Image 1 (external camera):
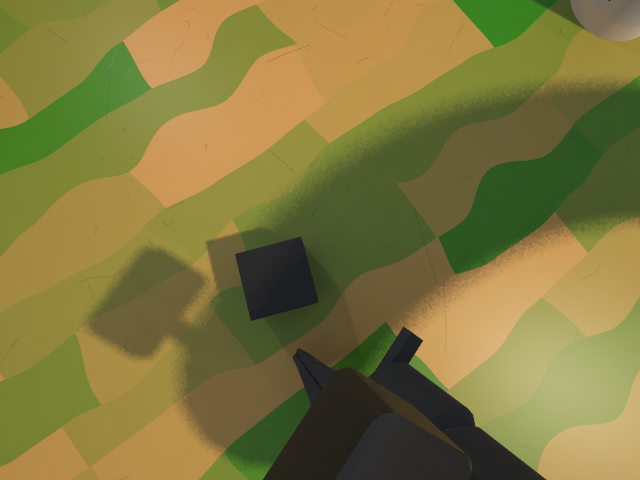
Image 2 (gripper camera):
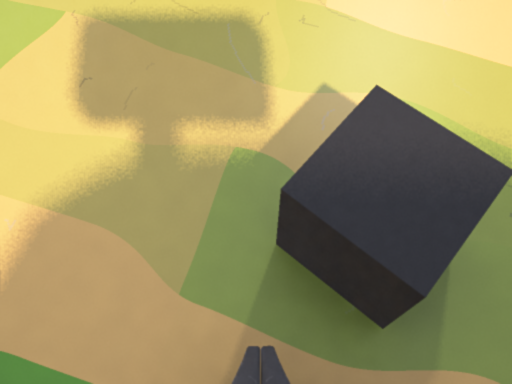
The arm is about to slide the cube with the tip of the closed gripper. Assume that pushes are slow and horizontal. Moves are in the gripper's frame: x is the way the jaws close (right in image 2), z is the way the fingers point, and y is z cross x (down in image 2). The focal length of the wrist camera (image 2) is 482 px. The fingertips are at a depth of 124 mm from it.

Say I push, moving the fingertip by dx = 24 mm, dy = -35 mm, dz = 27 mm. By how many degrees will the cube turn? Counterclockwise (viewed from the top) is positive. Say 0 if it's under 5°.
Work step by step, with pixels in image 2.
The push goes from (260, 365) to (342, 206).
In image 2, it goes mostly up.
The center of mass is at (379, 212). Projected to the push's height, it's at (371, 226).
The push's line passes left of the center of mass.
Pushing up, left of the center of mass, turns it clockwise.
Answer: -32
